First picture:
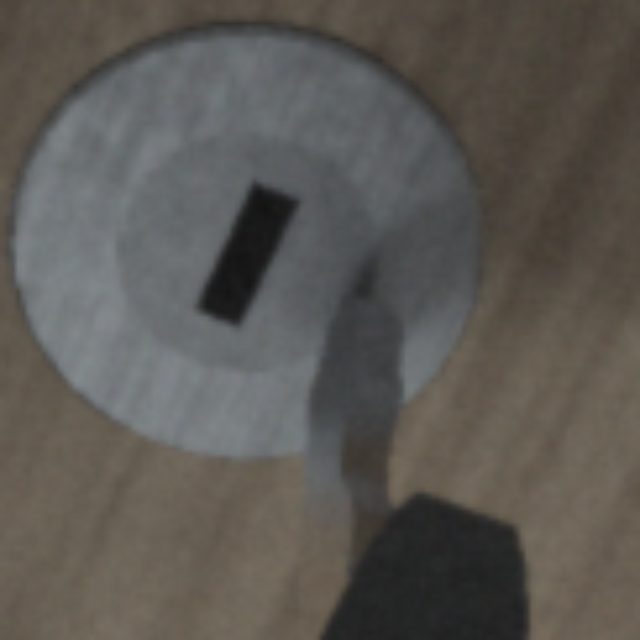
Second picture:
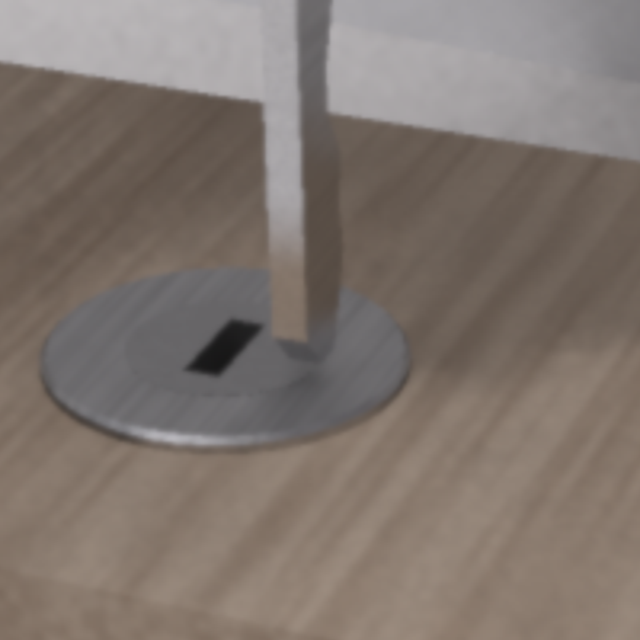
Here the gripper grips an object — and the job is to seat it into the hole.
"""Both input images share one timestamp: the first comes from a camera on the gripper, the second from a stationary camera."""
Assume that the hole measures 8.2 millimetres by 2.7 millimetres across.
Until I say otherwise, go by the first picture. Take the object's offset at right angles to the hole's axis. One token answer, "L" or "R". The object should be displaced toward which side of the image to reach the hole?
L
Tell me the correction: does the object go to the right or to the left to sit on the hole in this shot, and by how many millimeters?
To the left, 5.9 millimeters
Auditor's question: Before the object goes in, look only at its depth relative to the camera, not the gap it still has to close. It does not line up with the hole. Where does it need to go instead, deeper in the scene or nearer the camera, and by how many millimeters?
Nearer the camera, 3.1 mm
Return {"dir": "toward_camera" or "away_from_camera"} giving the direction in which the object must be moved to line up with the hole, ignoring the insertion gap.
{"dir": "toward_camera"}
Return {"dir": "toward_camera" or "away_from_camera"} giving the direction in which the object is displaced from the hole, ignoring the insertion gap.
{"dir": "away_from_camera"}
